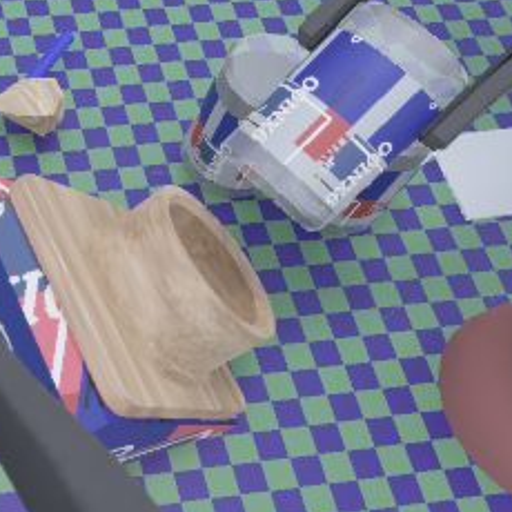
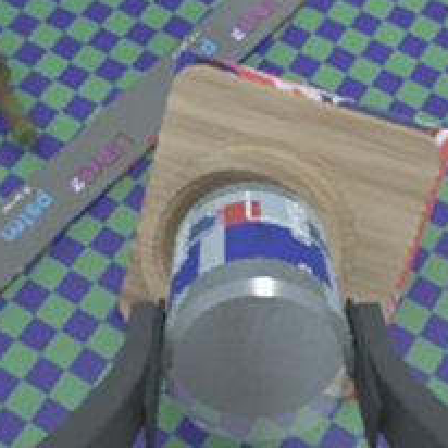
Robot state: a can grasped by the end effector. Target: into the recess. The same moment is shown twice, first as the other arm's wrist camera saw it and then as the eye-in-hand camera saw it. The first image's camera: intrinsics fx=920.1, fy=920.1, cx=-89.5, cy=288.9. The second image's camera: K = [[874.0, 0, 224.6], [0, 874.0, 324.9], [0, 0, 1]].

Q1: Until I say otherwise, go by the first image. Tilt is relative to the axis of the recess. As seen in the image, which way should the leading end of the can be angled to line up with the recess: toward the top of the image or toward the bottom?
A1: top

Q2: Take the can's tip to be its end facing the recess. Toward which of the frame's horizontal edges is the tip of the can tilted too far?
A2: Toward the bottom edge

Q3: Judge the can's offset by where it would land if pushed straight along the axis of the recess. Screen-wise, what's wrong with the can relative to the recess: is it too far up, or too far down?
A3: It's too far up on the screen.

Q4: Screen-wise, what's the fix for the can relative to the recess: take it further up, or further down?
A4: Take it further down on the screen.

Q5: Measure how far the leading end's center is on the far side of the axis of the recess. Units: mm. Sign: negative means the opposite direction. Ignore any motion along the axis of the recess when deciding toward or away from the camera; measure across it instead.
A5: -7

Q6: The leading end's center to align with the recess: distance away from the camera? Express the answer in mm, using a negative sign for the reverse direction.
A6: 7

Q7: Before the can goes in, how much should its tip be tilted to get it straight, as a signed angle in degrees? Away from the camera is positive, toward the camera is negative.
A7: +12°
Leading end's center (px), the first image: (264, 192)
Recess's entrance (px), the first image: (219, 259)
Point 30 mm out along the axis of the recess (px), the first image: (315, 198)
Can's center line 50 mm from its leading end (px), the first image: (415, 43)
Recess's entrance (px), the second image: (237, 258)
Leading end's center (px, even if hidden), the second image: (250, 250)
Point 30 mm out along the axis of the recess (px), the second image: (207, 290)
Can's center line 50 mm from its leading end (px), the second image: (257, 369)
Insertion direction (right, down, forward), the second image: [0.23, -0.31, 0.92]
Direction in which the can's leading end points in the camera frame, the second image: [0.00, -0.49, 0.87]
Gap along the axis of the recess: 22 mm
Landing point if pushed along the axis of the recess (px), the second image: (268, 230)
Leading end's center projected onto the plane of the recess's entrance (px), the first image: (195, 237)
